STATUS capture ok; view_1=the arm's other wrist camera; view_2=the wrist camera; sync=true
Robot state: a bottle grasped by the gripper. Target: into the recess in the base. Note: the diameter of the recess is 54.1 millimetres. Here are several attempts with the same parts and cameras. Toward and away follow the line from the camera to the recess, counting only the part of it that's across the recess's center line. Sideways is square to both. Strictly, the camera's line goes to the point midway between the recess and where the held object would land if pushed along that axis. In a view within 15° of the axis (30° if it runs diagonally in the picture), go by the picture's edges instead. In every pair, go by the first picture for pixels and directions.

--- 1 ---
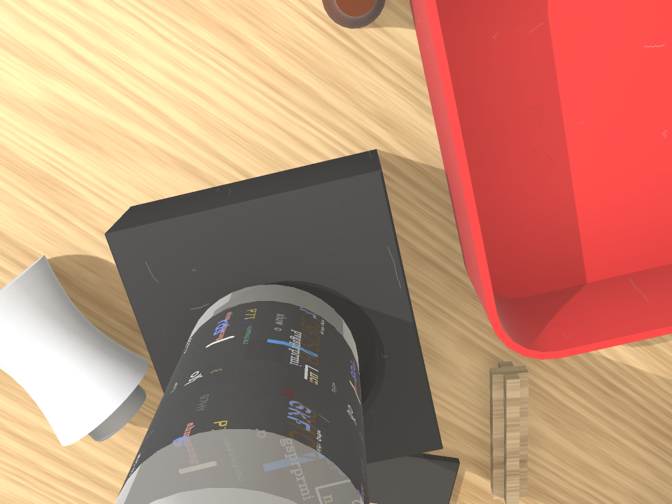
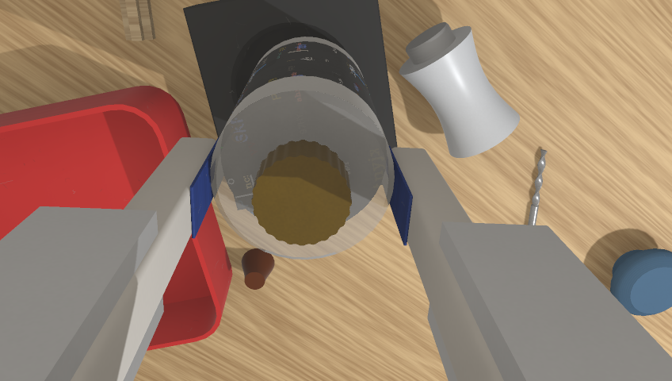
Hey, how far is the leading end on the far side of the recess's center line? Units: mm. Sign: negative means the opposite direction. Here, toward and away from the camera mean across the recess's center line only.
-1.7
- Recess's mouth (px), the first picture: [293, 365]
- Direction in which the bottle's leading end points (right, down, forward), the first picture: [-0.01, -0.31, 0.95]

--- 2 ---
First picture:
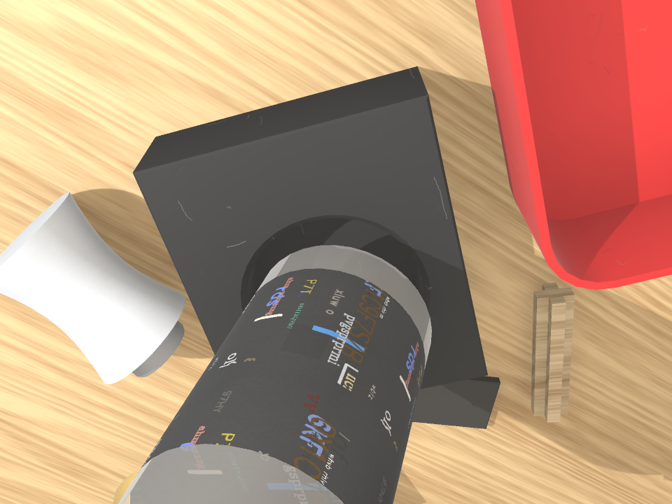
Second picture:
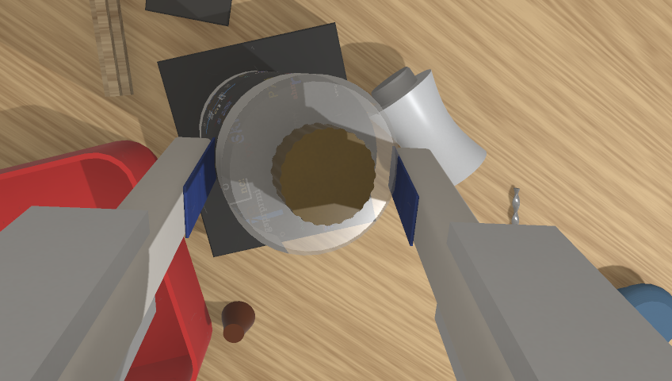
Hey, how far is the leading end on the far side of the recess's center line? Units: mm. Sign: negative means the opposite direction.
2.2
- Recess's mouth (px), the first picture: [335, 299]
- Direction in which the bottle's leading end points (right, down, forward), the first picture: [0.26, -0.49, 0.83]

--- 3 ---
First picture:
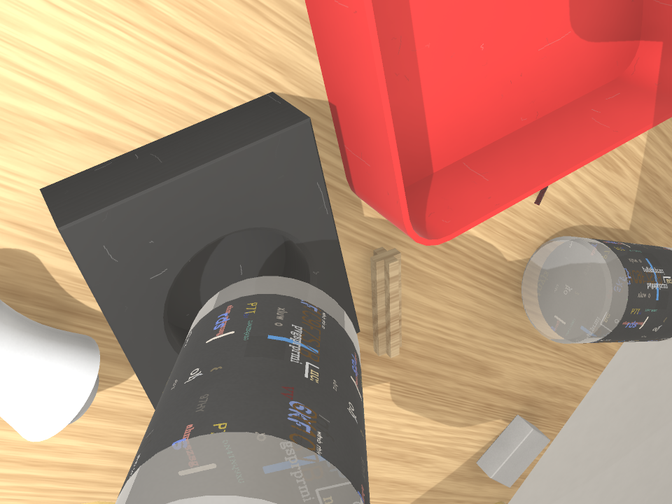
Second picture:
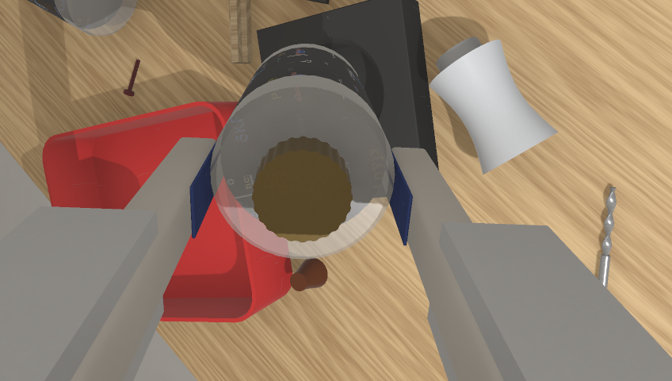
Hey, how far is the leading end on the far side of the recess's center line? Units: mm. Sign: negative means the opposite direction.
-4.8
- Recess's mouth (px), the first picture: [244, 301]
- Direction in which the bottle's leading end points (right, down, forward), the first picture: [0.00, -0.35, 0.94]

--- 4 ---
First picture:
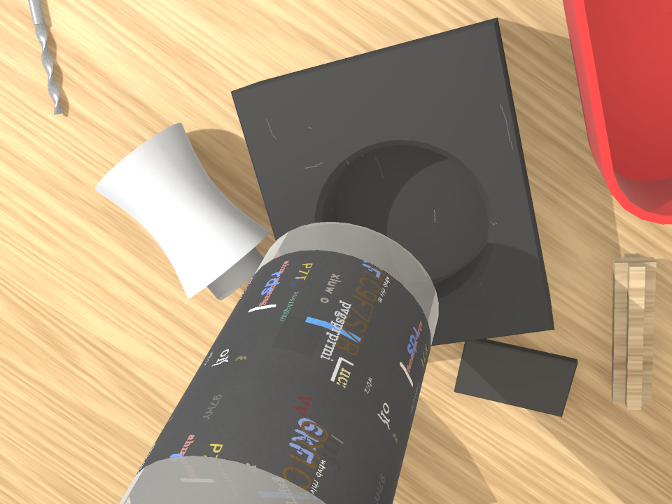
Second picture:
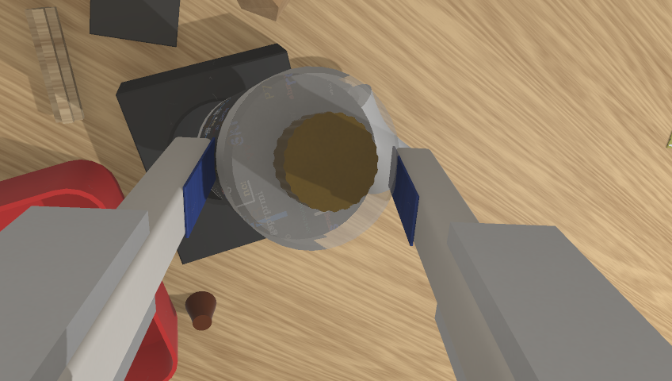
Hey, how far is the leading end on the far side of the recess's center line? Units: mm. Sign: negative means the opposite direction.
14.3
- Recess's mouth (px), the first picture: [402, 229]
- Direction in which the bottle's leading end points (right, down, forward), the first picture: [0.27, -0.59, 0.76]

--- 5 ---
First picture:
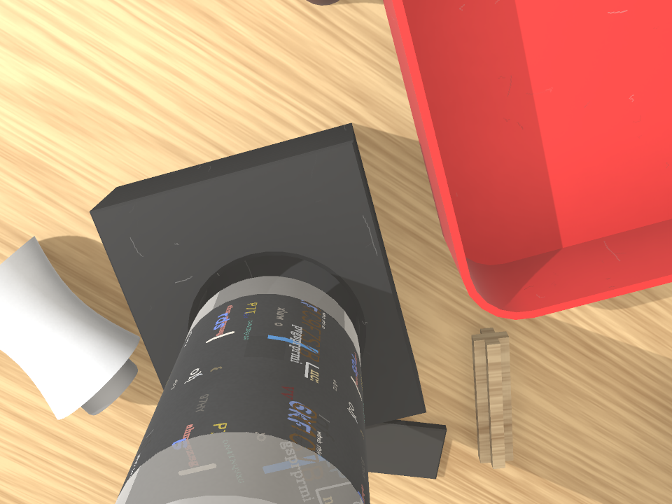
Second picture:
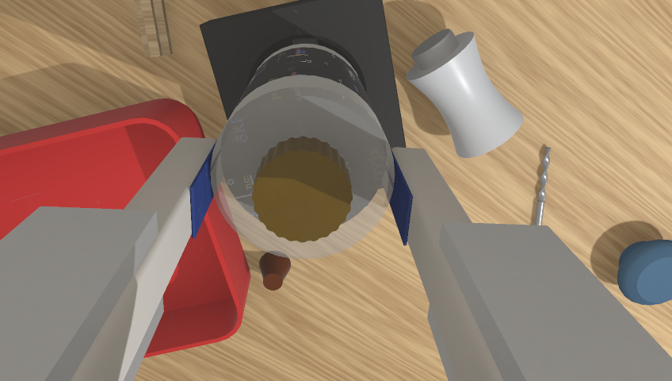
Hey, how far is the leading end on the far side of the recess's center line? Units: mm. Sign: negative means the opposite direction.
0.0
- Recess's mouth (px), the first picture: [277, 334]
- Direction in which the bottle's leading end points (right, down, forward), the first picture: [0.00, -0.35, 0.94]
